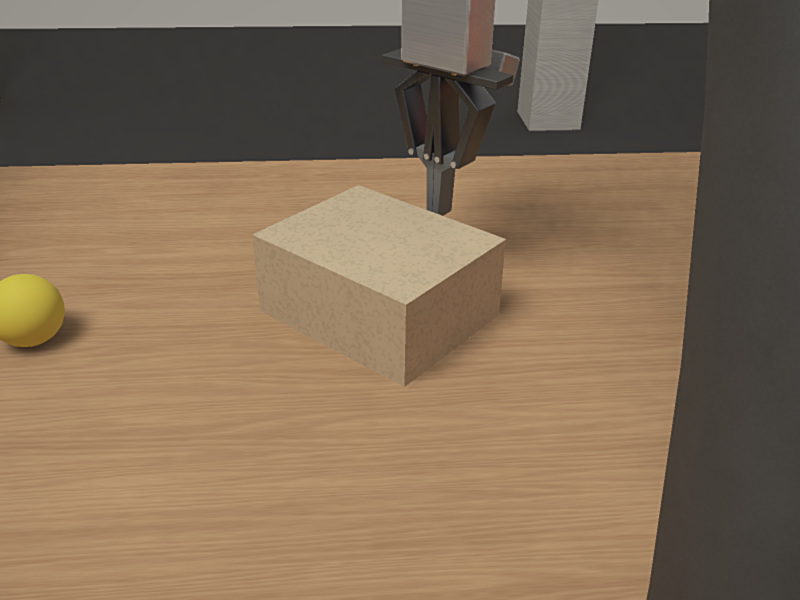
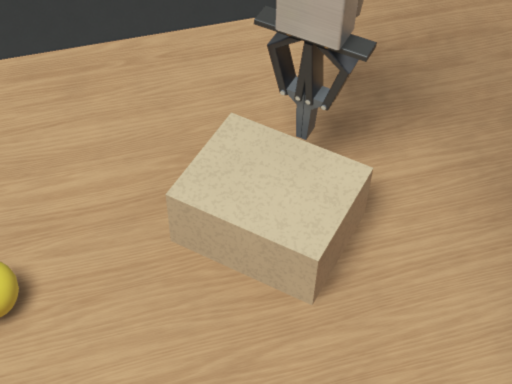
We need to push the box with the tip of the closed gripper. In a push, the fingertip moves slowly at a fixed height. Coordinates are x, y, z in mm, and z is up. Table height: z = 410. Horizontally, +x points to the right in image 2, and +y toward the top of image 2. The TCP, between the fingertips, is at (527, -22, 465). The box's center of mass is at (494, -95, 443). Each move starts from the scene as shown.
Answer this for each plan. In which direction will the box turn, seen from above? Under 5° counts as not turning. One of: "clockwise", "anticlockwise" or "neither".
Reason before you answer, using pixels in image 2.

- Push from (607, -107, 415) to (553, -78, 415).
Center of mass: (270, 205)
Path: (391, 235) to (331, 210)
Looking along the push, its line passes 43 mm right of the center of mass.
Pushing on the right turns it counterclockwise.
Answer: anticlockwise

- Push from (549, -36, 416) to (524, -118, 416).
Center of mass: (270, 205)
Path: (324, 177) to (302, 243)
Looking along the push, its line passes 36 mm left of the center of mass.
Pushing on the left turns it clockwise.
Answer: clockwise
